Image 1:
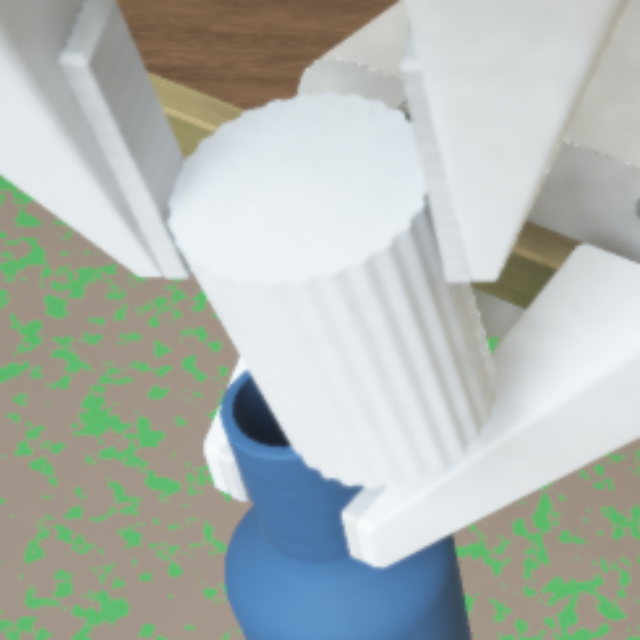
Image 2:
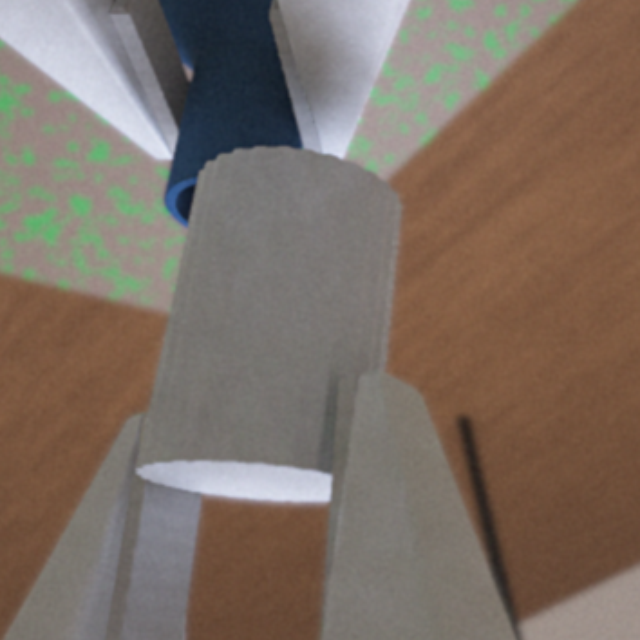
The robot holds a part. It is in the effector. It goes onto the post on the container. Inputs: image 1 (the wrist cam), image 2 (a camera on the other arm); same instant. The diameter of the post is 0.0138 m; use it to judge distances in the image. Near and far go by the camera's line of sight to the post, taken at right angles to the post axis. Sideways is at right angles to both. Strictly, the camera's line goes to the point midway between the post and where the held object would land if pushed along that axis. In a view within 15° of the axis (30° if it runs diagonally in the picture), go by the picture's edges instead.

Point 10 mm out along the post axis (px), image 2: (214, 291)
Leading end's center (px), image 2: (302, 198)
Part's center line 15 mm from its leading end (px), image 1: (350, 298)
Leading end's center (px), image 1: (391, 397)
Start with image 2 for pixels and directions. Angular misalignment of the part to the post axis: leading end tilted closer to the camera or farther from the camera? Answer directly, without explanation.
Closer
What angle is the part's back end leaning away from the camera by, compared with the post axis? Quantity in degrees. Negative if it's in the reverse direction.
6.9
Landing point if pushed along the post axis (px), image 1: (393, 405)
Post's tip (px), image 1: (291, 402)
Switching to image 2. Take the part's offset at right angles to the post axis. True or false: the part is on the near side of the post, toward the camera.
True
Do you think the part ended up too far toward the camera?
Yes
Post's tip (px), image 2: (229, 211)
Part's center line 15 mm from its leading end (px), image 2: (280, 334)
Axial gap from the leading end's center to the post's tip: 1.4 mm
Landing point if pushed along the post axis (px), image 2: (303, 187)
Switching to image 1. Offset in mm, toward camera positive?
3.6 mm
